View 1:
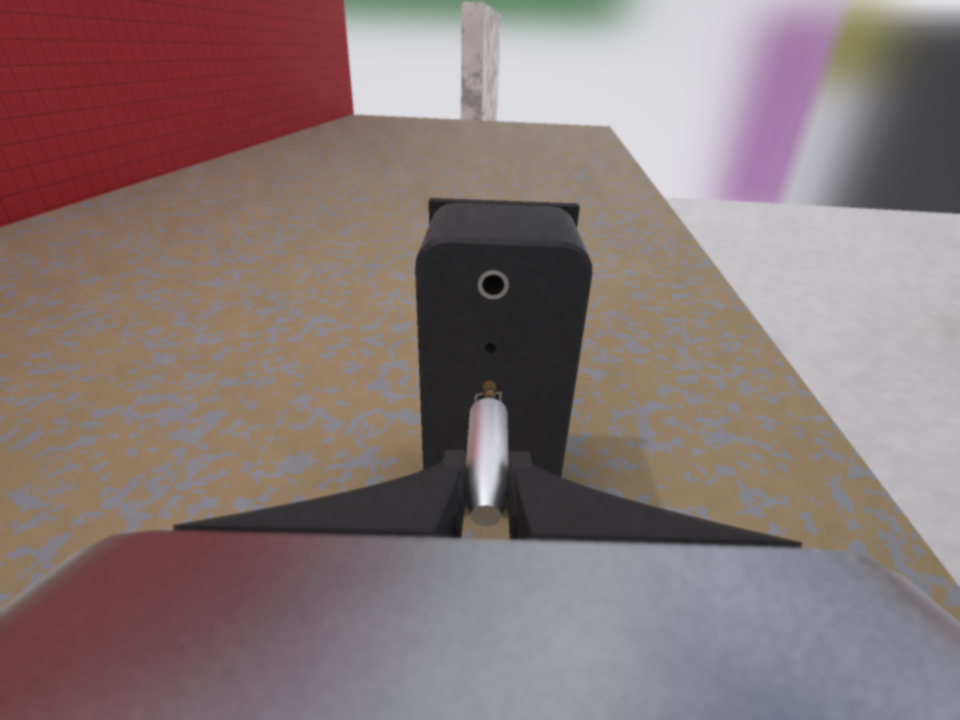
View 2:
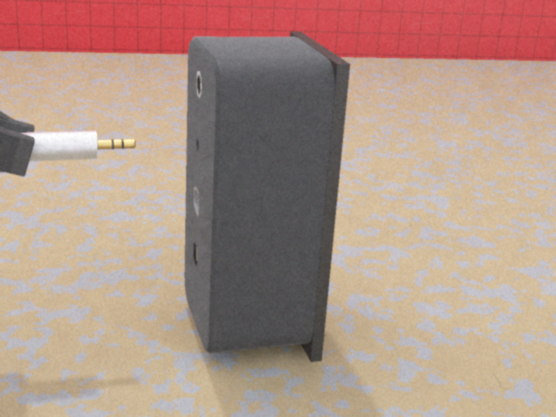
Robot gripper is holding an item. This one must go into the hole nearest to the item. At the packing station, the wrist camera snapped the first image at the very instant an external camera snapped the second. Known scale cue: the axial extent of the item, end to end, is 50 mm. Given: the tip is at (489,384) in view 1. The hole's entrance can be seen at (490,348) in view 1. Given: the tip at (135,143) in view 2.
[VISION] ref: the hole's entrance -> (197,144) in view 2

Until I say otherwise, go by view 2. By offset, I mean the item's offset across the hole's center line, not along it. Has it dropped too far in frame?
No

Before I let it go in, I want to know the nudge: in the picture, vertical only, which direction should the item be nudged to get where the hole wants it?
Down

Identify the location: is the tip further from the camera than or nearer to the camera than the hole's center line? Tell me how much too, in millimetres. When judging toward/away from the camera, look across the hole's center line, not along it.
0.3 mm nearer

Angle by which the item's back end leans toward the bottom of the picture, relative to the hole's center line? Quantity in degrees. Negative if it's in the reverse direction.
0
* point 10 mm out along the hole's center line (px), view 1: (489,364)
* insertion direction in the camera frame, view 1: [0.03, -0.52, 0.85]
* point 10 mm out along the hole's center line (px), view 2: (171,145)
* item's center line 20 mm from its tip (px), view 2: (79,145)
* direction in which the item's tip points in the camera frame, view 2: [0.96, -0.05, 0.28]
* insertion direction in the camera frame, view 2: [0.96, -0.05, 0.28]
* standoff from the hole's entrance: 23.1 mm
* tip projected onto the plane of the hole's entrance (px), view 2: (197,141)
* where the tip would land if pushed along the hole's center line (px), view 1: (490,345)
